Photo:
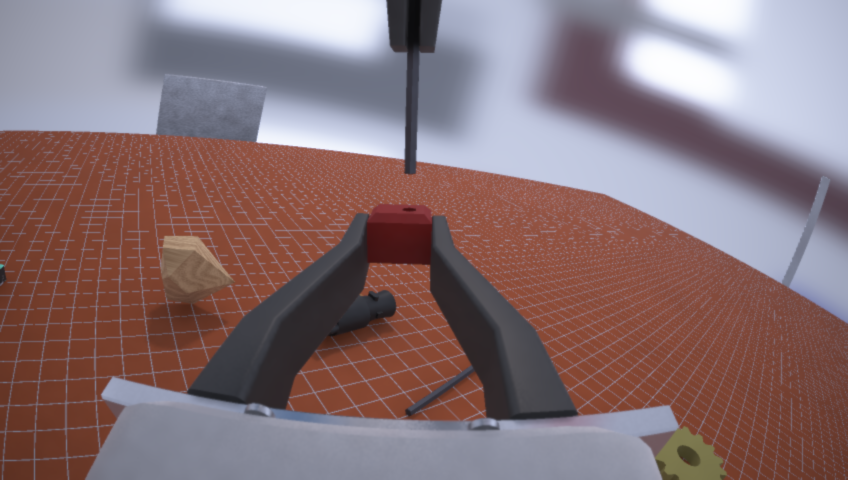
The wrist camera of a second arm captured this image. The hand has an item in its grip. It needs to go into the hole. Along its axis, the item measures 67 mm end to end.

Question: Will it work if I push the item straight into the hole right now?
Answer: Yes. It's lined up and straight, so slide it straight in.
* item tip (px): (410, 173)
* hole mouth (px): (409, 209)
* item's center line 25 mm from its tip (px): (412, 93)
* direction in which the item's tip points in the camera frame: [-0.03, 0.94, 0.34]
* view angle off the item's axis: 79°
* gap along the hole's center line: 11.8 mm
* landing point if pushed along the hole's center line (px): (409, 209)
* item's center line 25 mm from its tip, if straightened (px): (412, 93)
